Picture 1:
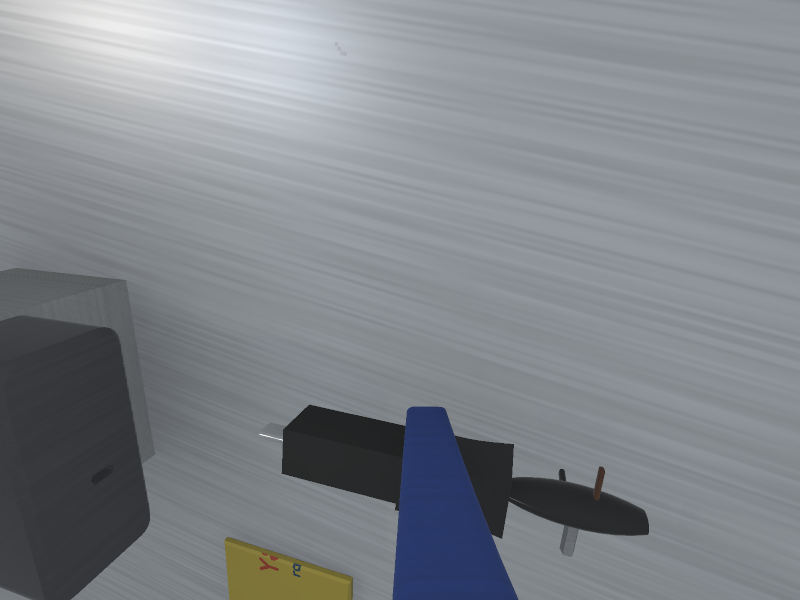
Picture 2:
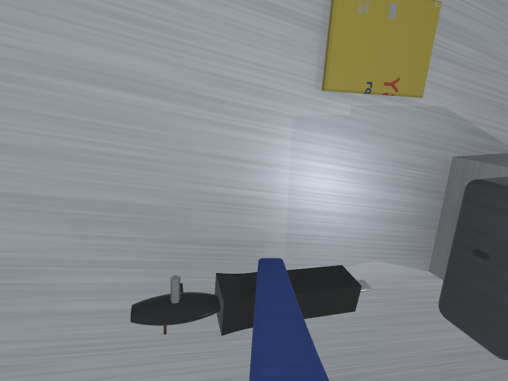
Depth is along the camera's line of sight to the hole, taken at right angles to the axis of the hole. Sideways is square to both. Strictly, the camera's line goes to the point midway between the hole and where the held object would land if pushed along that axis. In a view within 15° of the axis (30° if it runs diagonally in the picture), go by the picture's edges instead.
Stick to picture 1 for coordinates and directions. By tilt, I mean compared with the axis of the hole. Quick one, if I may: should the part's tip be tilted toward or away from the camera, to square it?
Away

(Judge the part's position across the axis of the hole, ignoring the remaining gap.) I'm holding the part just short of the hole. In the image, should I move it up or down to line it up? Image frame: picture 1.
down

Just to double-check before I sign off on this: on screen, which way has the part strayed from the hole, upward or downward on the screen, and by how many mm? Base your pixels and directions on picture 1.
Upward, 13.1 mm

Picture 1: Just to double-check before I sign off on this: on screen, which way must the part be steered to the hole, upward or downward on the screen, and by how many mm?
Downward, 13.1 mm
